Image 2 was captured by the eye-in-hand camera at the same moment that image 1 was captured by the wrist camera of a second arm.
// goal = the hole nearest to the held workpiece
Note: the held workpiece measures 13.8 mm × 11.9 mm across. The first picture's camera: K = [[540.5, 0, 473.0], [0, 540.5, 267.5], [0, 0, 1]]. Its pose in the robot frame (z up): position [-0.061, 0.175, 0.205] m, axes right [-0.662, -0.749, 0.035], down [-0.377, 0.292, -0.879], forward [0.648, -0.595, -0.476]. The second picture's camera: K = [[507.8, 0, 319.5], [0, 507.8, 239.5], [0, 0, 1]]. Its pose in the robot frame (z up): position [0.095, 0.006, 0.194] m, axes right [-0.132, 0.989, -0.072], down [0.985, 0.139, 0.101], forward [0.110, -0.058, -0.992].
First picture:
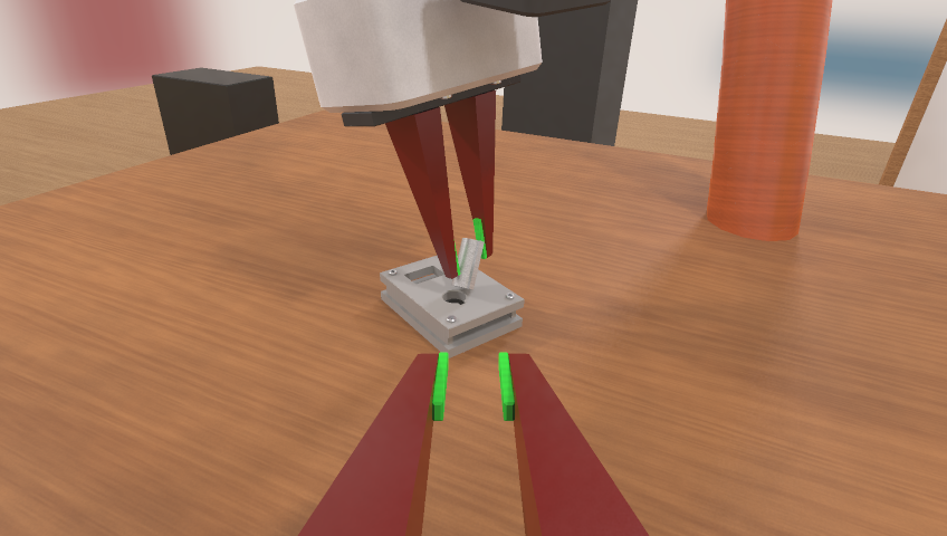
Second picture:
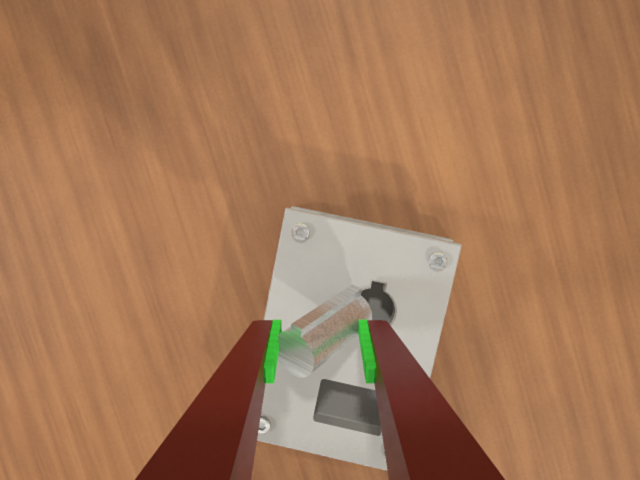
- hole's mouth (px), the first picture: (454, 296)
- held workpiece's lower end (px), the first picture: (461, 287)
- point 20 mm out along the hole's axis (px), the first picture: (455, 263)
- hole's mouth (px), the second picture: (372, 310)
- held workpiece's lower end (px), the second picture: (353, 311)
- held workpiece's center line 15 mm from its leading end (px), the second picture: (321, 334)
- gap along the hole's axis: 3.5 mm
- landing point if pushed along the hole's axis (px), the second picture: (353, 308)
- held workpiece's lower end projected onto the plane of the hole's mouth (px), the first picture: (461, 293)
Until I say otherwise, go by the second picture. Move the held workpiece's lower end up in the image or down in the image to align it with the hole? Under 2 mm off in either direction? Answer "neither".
neither
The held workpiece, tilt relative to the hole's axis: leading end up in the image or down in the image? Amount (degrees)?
12° up
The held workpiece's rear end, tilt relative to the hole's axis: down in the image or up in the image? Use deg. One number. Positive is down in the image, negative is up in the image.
12
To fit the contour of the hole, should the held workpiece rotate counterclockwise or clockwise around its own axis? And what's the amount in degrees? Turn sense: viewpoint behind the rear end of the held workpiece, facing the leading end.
1° counterclockwise
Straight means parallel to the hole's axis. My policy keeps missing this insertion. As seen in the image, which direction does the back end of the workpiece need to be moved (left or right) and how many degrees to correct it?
Right, 32 degrees
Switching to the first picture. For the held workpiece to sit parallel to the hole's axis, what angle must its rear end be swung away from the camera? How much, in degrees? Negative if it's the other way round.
-33
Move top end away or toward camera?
toward
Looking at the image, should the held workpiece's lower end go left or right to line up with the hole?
left
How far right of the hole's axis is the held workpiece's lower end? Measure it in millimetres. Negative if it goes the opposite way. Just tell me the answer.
3.9
